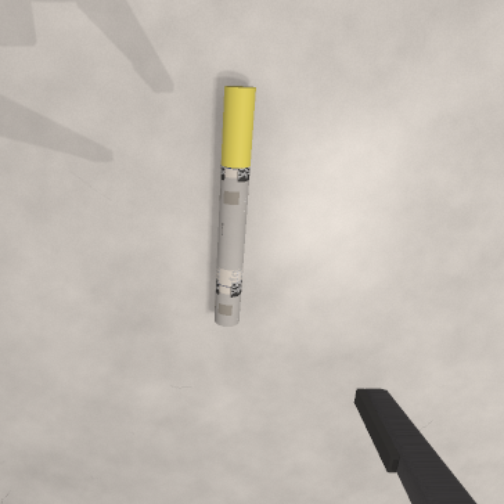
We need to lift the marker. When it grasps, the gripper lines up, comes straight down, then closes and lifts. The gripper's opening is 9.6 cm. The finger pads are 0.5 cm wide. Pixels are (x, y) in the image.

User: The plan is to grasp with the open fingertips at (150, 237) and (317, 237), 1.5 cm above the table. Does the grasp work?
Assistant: No
